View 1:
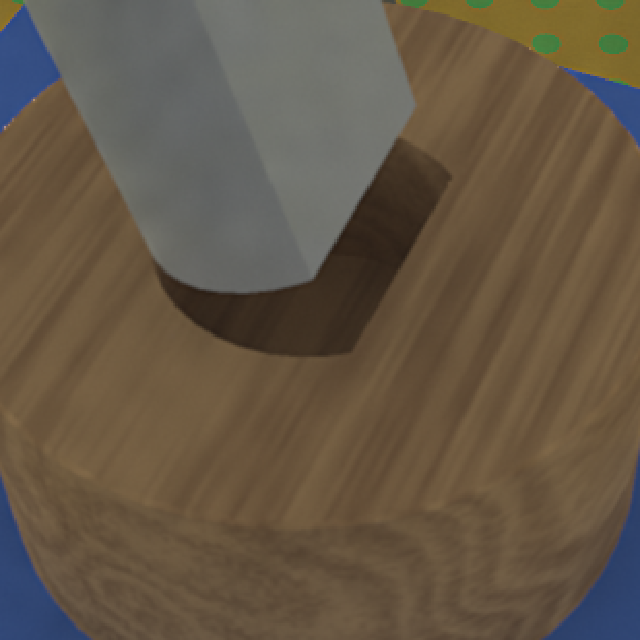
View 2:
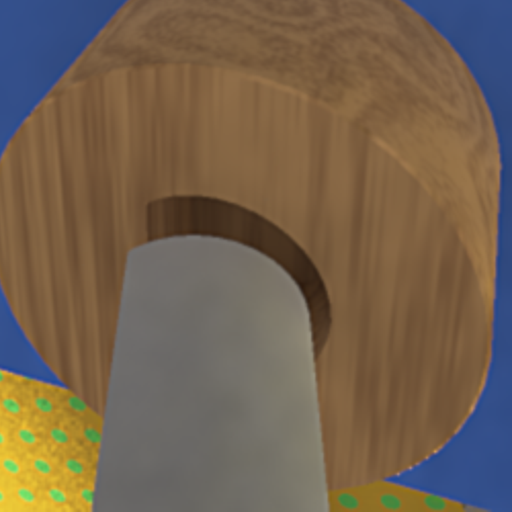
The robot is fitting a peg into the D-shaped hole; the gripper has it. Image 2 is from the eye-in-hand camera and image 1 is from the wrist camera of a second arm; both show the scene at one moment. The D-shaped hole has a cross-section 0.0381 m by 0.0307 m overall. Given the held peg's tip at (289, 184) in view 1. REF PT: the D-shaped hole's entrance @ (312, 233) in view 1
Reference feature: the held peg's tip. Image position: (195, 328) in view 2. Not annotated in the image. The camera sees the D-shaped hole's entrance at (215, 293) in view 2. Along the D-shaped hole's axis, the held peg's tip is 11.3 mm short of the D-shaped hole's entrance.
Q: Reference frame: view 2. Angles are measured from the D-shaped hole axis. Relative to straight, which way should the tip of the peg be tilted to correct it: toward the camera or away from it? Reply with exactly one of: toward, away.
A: toward
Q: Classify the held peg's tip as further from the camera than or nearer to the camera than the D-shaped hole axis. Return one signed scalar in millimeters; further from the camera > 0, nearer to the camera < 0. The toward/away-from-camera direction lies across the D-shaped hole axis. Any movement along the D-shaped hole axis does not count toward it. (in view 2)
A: -4
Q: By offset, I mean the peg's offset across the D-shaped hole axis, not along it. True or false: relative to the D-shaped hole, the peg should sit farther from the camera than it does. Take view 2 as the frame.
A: True
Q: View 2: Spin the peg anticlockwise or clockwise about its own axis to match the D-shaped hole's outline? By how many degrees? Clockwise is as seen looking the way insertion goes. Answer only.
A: 0°
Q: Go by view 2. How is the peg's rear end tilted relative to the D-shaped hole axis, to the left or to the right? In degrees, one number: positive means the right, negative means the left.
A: 16
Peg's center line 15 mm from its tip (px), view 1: (243, 74)
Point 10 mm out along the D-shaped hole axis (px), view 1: (308, 170)
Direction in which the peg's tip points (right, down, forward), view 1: [0.28, 0.62, 0.74]
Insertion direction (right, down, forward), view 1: [0.01, 0.56, 0.83]
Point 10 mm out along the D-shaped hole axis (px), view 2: (195, 341)
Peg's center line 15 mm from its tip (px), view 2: (191, 415)
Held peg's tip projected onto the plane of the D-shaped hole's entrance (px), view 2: (217, 274)
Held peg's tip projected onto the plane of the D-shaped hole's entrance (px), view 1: (295, 255)
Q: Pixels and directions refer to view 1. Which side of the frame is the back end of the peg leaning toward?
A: Left
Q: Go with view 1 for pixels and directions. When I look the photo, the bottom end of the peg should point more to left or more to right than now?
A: left
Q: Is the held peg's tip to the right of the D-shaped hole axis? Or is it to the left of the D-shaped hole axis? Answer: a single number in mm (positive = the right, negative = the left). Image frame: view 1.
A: -2
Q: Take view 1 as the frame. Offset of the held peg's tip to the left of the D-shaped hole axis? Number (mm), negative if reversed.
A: 2
